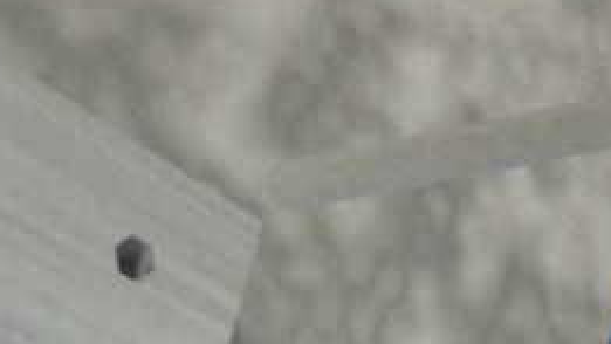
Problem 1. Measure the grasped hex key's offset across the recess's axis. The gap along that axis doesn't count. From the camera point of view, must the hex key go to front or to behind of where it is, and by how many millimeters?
To behind, 1.6 mm
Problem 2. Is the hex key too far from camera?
No
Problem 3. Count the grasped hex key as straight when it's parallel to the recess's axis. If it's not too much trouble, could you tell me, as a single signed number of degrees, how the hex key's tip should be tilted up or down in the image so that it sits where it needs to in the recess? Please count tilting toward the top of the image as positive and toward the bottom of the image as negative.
-6.8°
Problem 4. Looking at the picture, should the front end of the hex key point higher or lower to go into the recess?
lower
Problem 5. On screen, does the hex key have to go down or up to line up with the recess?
Down
